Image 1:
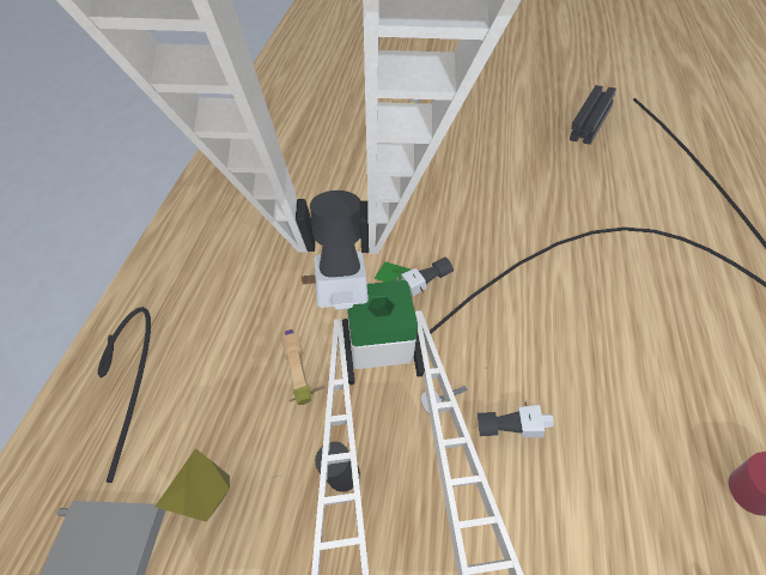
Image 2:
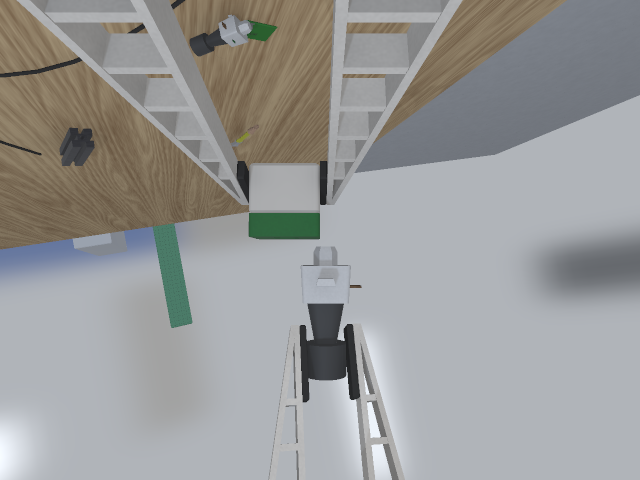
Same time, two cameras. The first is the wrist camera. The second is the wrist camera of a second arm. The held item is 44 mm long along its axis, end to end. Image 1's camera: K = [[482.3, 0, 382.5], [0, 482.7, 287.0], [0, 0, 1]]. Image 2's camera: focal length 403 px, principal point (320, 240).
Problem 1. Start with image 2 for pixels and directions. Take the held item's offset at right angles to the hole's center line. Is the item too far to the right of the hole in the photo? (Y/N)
Y

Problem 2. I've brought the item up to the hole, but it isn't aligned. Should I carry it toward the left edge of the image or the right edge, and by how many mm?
The left edge, 13.6 mm

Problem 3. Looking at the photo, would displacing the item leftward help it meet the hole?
Yes
